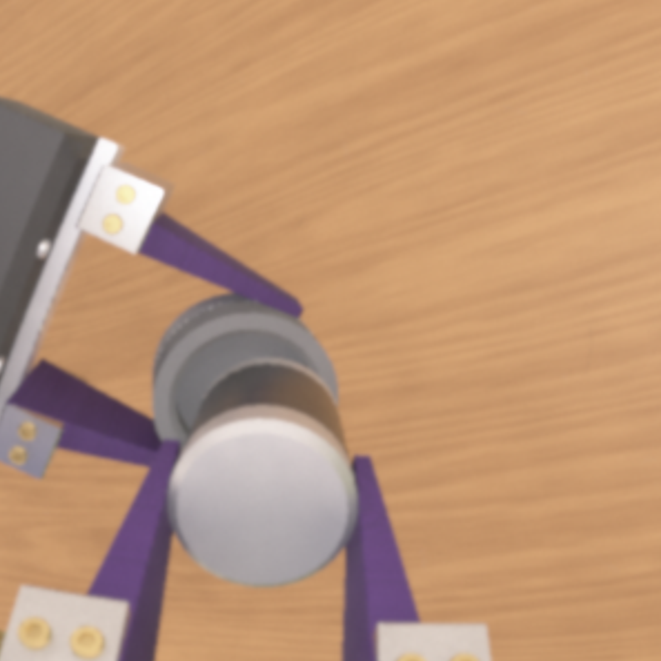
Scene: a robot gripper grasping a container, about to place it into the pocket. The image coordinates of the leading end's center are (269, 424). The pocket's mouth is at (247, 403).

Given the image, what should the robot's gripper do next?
Swing the container's back end 8 degrees right and 8 degrees away from the camera, pivoting on its leading end. Shift the container 3.6 mm left and 3.1 mm toward the camera. Then slide it straight in.
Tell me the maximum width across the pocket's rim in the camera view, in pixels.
141 px
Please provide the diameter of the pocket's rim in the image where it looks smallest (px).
128 px
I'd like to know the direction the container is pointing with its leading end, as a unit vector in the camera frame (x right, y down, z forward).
[0.04, -0.13, 0.99]
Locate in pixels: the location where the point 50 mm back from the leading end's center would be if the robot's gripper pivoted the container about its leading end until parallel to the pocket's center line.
(309, 527)
